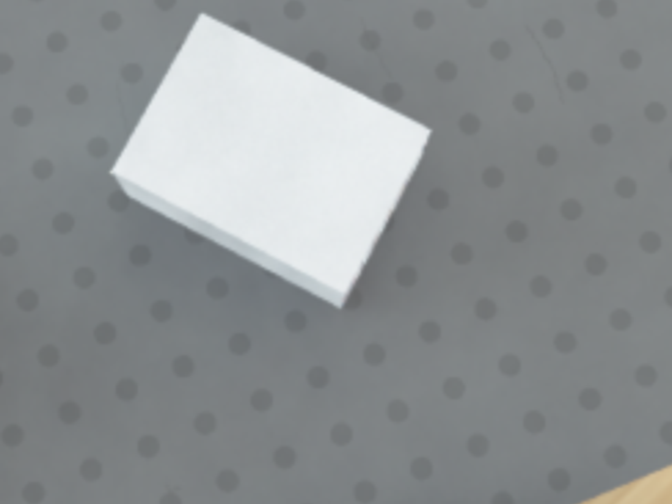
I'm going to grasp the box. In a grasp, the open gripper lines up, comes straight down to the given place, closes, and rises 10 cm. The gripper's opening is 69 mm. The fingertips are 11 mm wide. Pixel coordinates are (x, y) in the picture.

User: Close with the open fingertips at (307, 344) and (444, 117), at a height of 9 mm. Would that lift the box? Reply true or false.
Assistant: true
